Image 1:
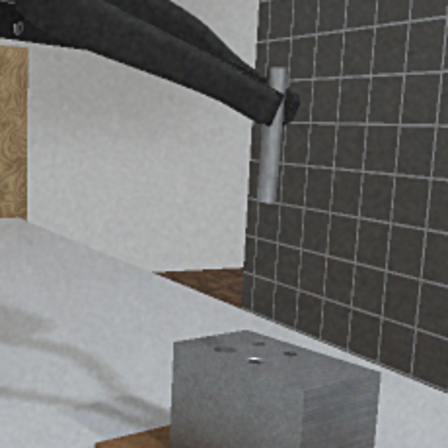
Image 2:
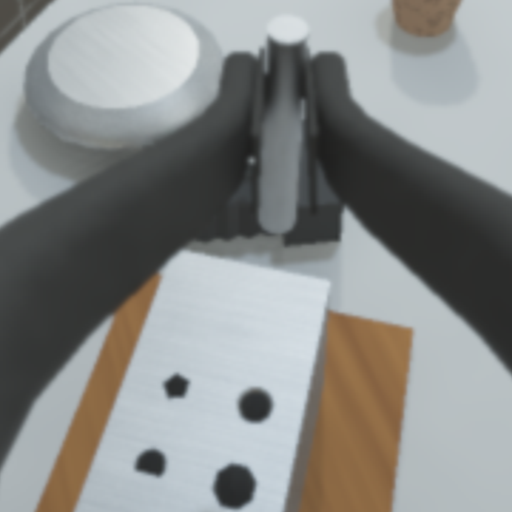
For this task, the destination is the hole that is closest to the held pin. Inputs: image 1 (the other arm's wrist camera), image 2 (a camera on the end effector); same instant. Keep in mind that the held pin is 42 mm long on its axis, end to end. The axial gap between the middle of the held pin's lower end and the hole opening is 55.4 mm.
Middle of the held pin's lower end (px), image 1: [266, 201]
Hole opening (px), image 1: [256, 360]
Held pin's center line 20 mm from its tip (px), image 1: [271, 139]
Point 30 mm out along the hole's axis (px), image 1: [261, 275]
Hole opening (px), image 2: [255, 404]
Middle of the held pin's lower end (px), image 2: [277, 218]
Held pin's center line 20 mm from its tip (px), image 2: [281, 135]
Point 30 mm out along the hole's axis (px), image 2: [254, 317]
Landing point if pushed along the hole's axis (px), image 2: [274, 393]
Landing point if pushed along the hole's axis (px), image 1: [255, 364]

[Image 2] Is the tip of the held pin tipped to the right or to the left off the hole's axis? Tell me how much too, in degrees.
2° left

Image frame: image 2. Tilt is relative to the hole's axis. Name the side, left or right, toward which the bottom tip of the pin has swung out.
left

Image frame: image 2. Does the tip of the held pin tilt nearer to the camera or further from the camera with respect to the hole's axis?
Nearer

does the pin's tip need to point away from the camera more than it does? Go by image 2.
yes

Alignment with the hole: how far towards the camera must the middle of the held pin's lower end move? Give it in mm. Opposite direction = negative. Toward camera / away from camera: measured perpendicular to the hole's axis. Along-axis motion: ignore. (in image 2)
2

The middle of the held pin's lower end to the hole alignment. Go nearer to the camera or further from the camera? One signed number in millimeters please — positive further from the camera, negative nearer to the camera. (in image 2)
-2
